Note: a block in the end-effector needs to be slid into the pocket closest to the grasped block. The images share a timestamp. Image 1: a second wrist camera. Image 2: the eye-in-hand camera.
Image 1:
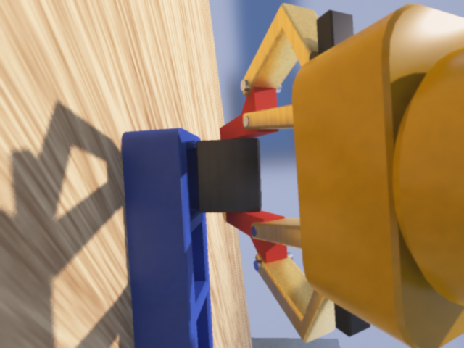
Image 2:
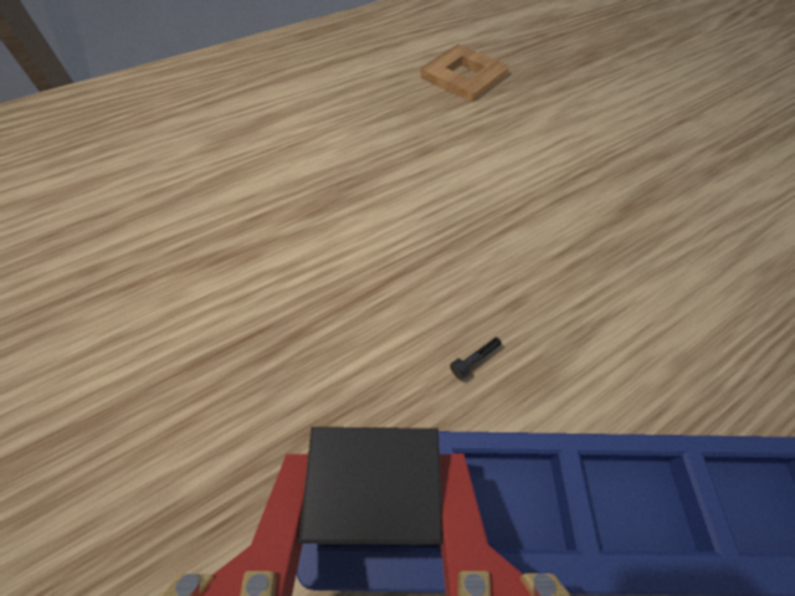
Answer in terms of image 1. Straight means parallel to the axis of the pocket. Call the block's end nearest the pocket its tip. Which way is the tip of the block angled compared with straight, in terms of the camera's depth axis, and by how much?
Away from the camera, 2°
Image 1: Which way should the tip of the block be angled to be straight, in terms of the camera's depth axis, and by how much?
Toward the camera, 2°
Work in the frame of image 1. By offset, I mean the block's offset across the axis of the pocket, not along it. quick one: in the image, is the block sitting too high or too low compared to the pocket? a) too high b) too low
a
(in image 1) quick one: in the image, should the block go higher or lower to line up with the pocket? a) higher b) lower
b
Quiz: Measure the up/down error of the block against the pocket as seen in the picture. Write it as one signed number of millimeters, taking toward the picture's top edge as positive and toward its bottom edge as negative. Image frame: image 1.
+2.1 mm
